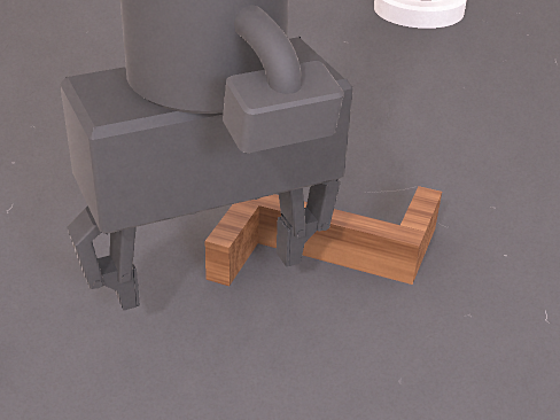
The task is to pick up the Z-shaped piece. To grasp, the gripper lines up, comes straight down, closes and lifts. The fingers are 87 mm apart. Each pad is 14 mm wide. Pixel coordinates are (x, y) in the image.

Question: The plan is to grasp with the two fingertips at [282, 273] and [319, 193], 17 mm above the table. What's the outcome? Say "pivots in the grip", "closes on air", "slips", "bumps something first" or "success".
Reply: success
